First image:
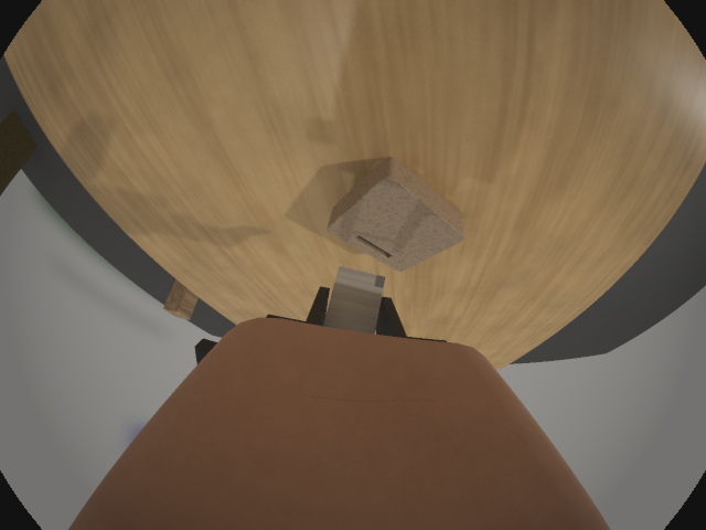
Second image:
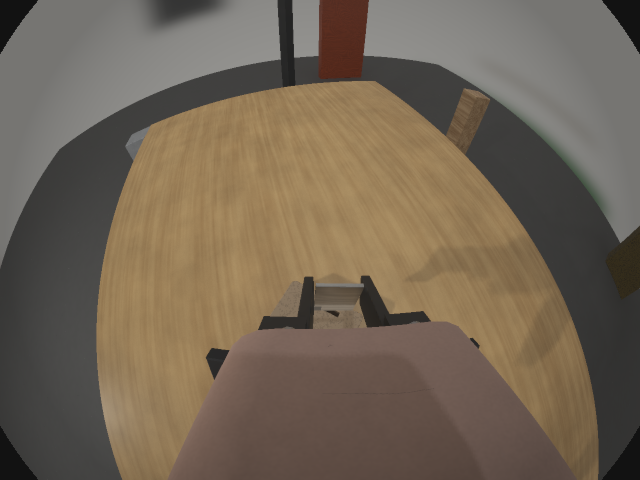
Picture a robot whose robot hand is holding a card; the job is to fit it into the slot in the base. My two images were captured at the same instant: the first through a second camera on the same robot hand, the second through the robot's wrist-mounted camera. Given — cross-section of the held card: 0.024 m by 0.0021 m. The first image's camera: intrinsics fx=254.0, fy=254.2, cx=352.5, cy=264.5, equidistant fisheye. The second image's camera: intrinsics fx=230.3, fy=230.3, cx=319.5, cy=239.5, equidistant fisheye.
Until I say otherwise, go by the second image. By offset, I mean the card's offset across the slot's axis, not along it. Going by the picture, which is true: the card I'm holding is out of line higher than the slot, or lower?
lower
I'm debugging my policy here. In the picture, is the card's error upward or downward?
Downward
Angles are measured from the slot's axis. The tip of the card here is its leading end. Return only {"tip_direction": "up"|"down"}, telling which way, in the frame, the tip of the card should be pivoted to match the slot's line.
{"tip_direction": "up"}
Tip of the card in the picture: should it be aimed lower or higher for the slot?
higher
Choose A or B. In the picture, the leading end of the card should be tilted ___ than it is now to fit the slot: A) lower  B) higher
B
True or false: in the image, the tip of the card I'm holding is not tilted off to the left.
False
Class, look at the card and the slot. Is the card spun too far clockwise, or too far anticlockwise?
anticlockwise
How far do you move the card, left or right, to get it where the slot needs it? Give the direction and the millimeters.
5.4 mm left
